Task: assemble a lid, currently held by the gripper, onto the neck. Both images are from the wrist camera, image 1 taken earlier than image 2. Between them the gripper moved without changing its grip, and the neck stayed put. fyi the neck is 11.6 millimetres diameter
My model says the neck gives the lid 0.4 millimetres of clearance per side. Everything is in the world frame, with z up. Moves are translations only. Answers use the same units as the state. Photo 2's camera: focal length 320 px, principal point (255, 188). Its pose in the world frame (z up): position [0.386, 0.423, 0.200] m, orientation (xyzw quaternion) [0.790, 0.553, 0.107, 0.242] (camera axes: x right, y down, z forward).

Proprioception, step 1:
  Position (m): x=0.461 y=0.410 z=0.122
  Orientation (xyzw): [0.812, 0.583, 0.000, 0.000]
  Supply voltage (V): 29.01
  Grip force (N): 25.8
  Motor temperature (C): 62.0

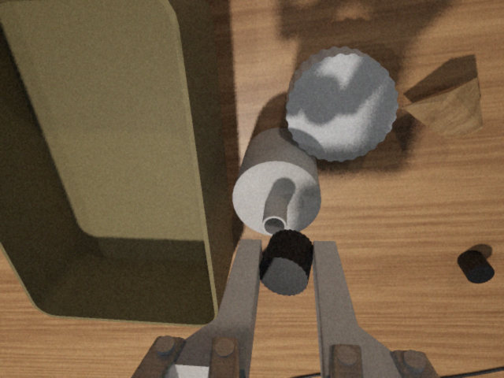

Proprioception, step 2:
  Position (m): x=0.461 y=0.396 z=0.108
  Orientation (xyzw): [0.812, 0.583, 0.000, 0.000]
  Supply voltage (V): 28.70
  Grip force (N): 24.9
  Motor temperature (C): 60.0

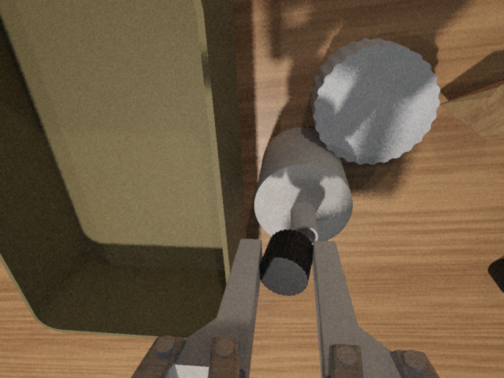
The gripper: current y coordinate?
0.396
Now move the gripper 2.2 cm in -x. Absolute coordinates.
x=0.439 y=0.396 z=0.108
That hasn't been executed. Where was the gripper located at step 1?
x=0.461 y=0.410 z=0.122
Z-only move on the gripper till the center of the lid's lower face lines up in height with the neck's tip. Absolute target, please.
x=0.461 y=0.396 z=0.095
